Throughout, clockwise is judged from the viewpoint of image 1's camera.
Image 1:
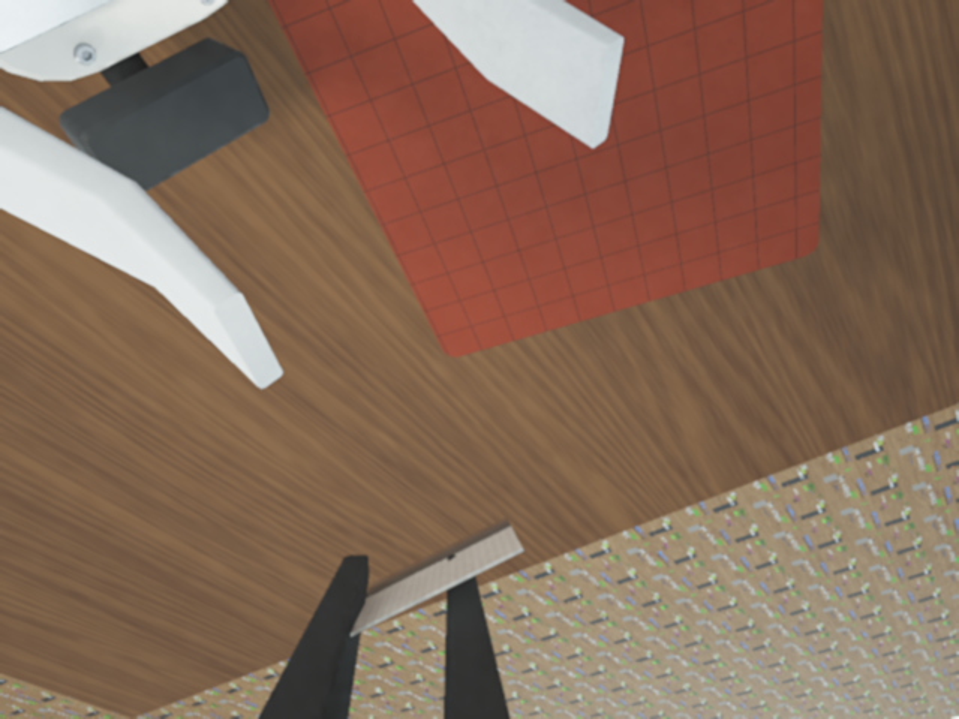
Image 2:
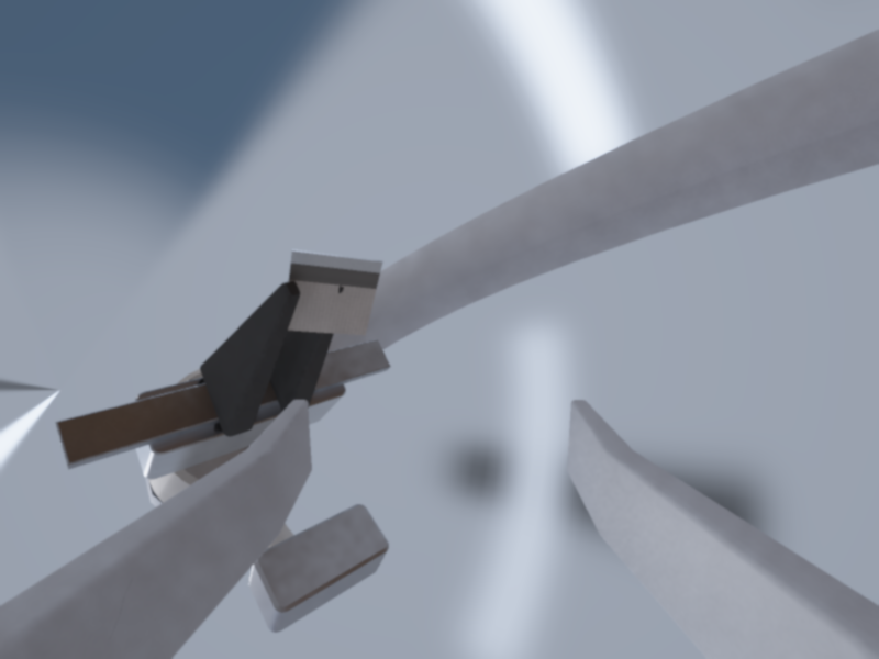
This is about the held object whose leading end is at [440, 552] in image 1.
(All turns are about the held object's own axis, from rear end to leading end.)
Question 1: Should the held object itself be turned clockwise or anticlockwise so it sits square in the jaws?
clockwise
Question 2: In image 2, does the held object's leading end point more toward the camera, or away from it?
toward
